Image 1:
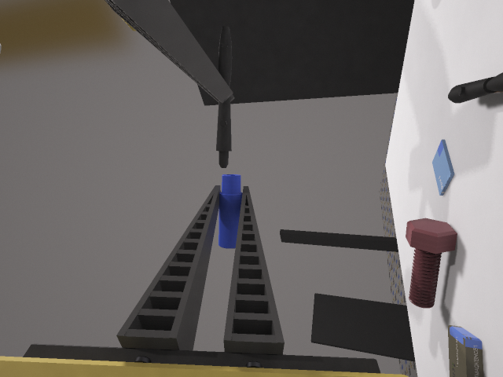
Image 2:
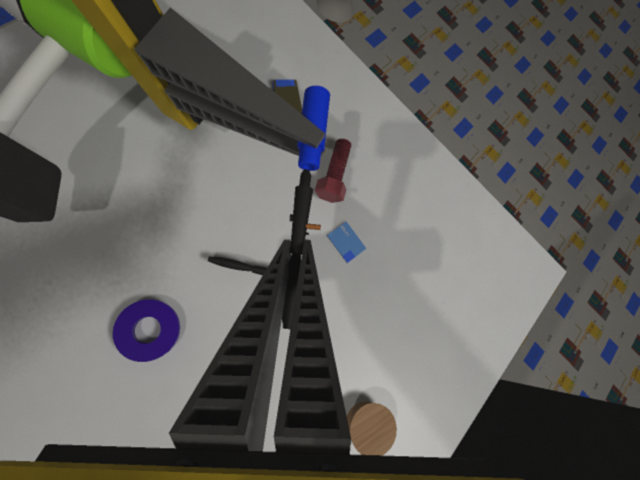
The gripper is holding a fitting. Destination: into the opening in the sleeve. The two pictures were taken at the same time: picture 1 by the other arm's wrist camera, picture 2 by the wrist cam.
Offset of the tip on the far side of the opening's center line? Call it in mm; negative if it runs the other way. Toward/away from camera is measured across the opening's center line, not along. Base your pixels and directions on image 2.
-5

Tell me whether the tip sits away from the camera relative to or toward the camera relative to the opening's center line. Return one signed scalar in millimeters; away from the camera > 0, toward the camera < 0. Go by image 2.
-5
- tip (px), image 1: (223, 167)
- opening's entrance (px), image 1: (231, 174)
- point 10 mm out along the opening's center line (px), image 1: (231, 158)
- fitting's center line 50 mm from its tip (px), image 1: (224, 83)
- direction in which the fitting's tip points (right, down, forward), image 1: [-0.03, 0.99, 0.13]
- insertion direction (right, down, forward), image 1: [-0.03, 0.99, 0.13]
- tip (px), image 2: (306, 170)
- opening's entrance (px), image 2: (308, 166)
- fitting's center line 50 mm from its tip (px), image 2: (295, 264)
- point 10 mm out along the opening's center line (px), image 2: (306, 184)
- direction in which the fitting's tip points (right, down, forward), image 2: [0.11, -0.97, 0.21]
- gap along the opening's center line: 4 mm
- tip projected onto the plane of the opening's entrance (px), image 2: (307, 162)
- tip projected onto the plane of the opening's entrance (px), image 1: (223, 174)
